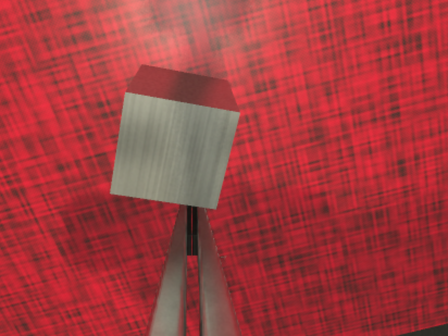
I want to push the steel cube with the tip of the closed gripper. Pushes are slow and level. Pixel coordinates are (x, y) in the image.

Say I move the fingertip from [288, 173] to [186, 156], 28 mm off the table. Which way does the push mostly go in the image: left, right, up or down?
left

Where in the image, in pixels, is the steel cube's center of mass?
[175, 130]

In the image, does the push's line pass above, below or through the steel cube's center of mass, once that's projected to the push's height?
Below it

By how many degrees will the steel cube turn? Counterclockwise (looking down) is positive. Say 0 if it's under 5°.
-10
